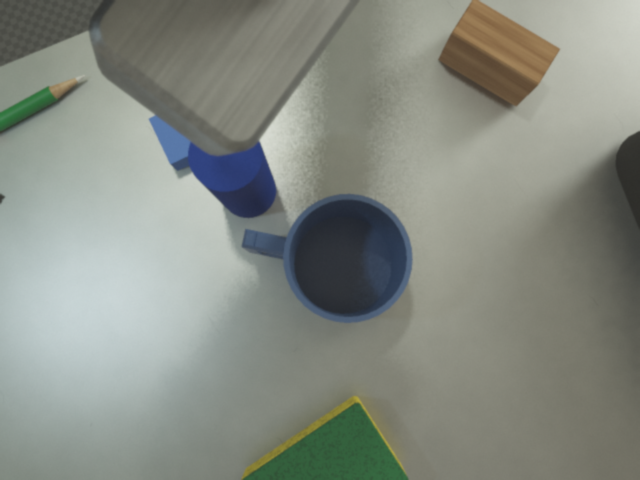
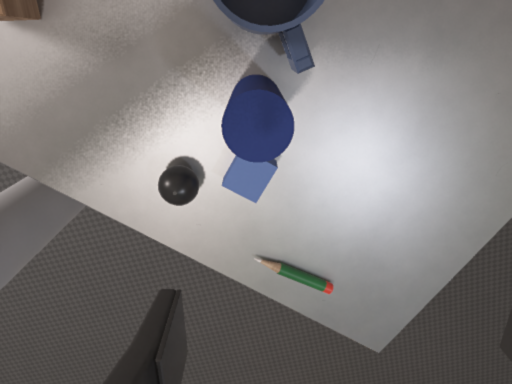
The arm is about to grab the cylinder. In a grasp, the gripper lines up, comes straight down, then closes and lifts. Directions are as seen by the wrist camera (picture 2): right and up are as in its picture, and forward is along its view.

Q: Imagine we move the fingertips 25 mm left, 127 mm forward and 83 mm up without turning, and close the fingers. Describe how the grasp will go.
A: It's held firmly, and lifts cleanly.

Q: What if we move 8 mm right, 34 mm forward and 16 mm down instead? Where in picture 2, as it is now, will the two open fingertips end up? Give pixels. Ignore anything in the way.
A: (223, 331) and (465, 327)
